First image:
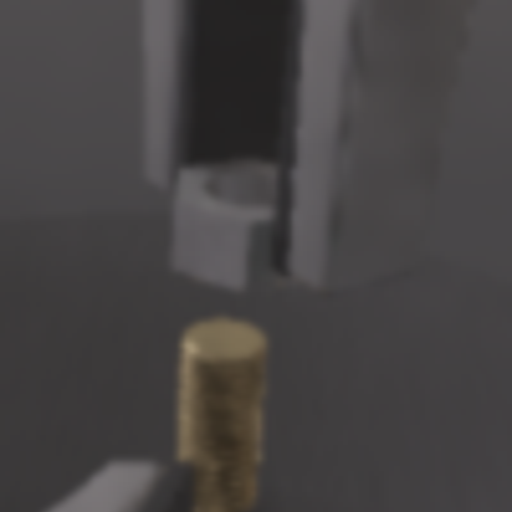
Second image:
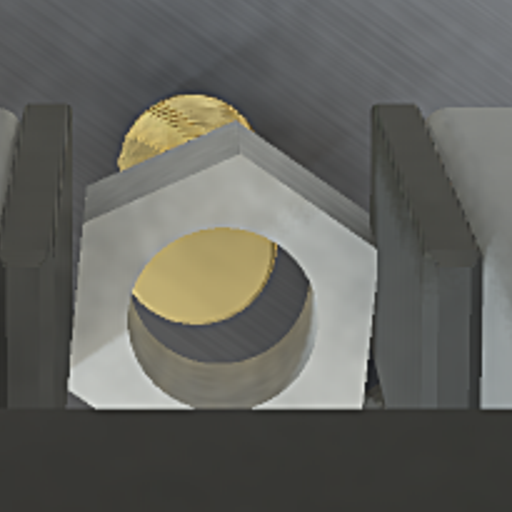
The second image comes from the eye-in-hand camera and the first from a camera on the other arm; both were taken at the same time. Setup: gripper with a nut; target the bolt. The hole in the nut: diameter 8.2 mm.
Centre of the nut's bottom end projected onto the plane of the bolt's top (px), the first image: [239, 340]
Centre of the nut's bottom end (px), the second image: [219, 276]
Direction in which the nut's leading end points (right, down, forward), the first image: [-0.10, 0.88, 0.47]
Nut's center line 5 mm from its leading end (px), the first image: [248, 207]
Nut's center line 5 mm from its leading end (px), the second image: [221, 308]
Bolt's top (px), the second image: [196, 249]
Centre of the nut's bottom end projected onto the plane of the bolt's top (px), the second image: [215, 229]
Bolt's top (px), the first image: [224, 338]
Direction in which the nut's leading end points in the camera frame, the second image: [0.00, -0.14, 0.99]
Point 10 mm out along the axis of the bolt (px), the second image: [200, 308]
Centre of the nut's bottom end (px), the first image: [244, 258]
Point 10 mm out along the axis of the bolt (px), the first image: [231, 240]
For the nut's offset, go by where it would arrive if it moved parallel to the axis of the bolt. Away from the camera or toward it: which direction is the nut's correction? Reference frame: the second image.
Away from the camera.
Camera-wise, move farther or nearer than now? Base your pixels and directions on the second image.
Farther
